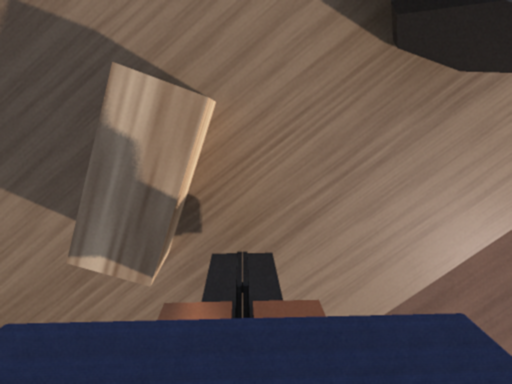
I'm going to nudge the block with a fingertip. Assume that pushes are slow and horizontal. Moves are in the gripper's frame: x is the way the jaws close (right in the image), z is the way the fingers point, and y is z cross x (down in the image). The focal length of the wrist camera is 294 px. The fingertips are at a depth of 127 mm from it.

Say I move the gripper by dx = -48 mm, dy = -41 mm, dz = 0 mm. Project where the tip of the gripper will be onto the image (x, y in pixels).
[118, 175]

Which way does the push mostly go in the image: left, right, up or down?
left

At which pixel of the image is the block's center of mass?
[146, 176]

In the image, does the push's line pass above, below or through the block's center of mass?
Below it

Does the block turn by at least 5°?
Yes.
